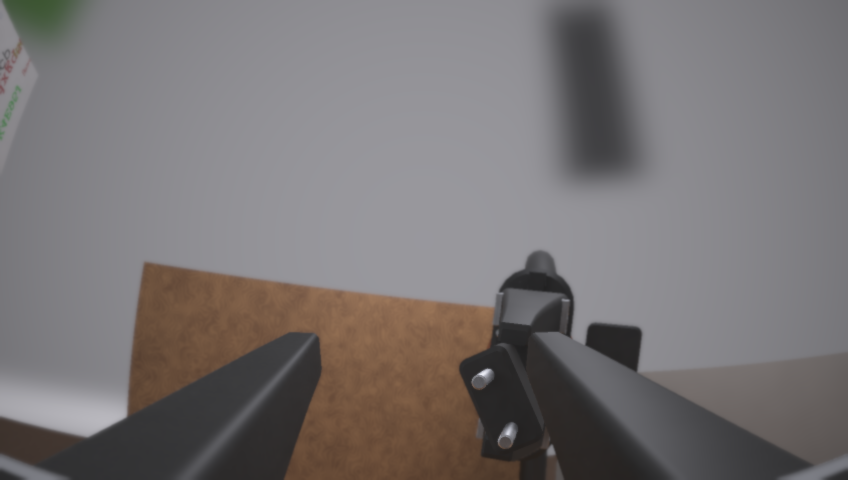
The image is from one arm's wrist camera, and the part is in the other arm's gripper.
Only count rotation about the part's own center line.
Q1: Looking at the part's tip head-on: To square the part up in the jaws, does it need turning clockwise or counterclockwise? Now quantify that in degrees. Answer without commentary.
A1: 32° clockwise
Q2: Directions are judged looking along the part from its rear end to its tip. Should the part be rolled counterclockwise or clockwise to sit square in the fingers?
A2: counterclockwise
